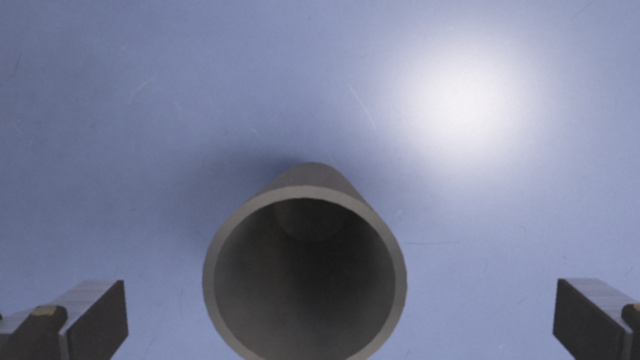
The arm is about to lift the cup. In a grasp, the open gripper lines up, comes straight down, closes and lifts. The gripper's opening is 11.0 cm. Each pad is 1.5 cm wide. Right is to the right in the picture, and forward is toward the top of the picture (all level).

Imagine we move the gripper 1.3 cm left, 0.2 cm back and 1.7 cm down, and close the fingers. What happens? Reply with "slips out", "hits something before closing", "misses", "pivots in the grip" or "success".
misses
